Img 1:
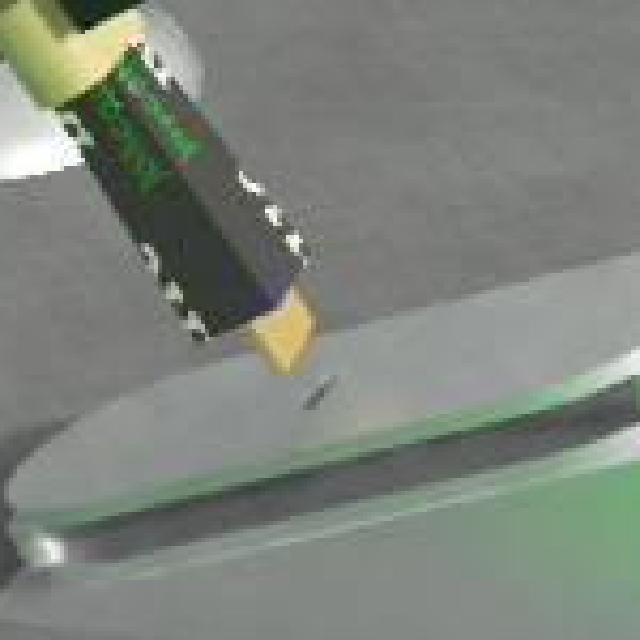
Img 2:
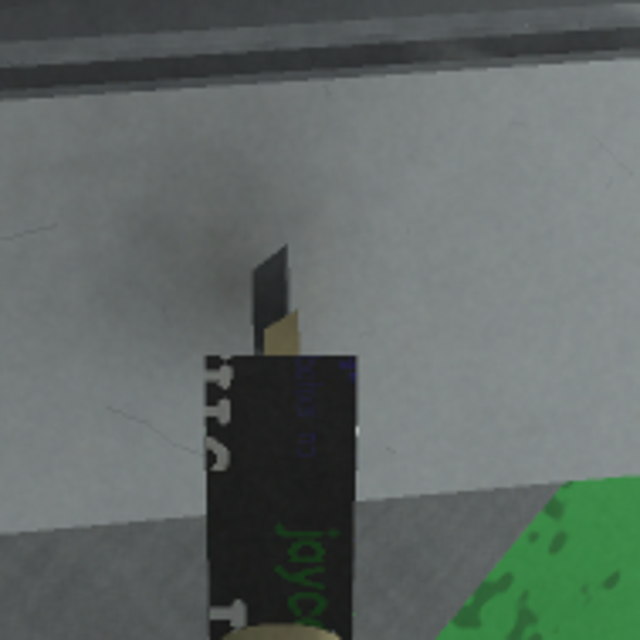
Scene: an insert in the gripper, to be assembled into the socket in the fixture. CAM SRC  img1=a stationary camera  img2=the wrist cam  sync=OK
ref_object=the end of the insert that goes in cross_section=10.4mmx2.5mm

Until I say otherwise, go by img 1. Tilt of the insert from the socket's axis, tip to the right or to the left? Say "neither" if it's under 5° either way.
Right
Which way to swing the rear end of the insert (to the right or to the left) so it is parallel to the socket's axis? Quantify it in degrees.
10° right
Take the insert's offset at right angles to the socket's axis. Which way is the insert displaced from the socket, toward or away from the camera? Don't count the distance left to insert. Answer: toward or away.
toward
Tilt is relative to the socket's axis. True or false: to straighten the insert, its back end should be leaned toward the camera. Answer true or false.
false
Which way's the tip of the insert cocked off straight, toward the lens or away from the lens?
Away
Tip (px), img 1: [291, 351]
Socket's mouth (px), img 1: [318, 391]
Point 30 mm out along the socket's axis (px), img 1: [199, 129]
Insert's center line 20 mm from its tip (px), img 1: [182, 194]
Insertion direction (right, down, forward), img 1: [0.34, 0.82, 0.46]
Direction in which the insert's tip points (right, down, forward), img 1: [0.48, 0.72, 0.50]
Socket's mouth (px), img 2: [271, 313]
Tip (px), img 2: [281, 368]
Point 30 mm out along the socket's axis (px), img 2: [336, 537]
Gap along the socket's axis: 5 mm
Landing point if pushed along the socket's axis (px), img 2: [271, 333]
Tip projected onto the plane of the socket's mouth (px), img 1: [313, 398]
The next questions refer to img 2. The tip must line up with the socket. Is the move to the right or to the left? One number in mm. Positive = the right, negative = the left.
0
